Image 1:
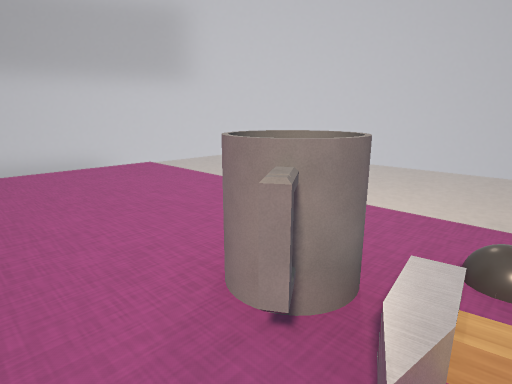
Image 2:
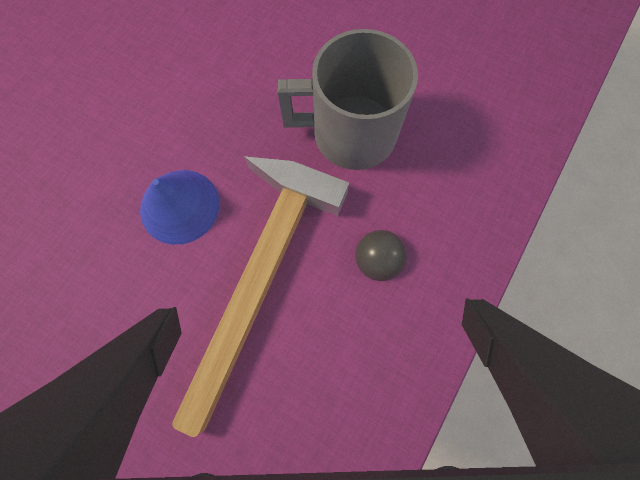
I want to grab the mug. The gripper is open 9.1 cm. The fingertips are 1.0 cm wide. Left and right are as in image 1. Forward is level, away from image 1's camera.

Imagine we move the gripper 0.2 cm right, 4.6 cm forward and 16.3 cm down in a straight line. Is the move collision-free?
Yes
